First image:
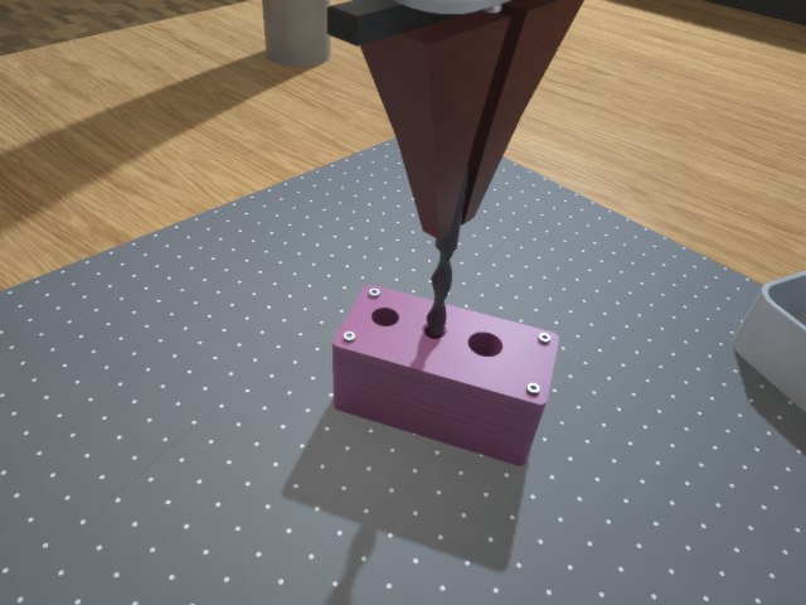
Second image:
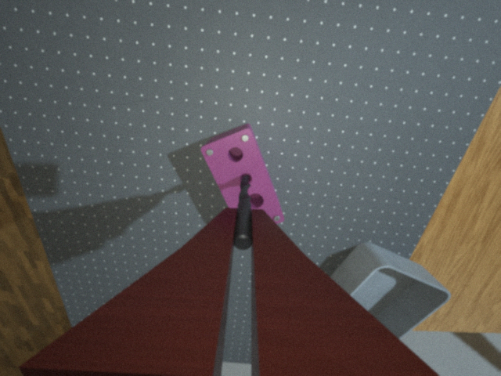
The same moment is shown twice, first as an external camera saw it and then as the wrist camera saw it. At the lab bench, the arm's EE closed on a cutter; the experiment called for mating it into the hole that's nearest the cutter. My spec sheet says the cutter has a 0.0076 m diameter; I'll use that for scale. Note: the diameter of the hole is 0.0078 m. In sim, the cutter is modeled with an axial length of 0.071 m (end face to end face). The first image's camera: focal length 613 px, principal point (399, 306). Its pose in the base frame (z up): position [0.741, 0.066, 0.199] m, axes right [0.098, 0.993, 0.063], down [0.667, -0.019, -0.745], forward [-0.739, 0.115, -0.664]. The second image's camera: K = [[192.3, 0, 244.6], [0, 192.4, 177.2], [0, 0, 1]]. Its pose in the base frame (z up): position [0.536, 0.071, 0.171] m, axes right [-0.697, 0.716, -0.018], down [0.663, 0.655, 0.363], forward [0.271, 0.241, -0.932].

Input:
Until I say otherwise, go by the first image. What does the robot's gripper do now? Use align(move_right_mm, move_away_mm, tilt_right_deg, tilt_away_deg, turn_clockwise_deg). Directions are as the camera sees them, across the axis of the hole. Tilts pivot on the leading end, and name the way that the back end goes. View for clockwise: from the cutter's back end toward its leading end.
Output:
align(0.0, 0.0, 0, 0, 0)
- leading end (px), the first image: (434, 329)
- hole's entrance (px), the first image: (434, 330)
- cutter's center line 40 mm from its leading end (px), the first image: (446, 245)
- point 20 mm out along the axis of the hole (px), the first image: (440, 290)
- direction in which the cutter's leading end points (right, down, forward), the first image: [-0.06, 0.74, 0.67]
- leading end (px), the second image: (245, 179)
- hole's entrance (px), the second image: (245, 179)
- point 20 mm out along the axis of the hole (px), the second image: (245, 190)
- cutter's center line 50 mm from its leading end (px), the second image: (244, 215)
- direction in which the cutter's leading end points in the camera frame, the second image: [0.02, -0.36, 0.93]
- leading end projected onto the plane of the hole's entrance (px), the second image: (245, 179)
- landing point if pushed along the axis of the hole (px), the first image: (434, 330)
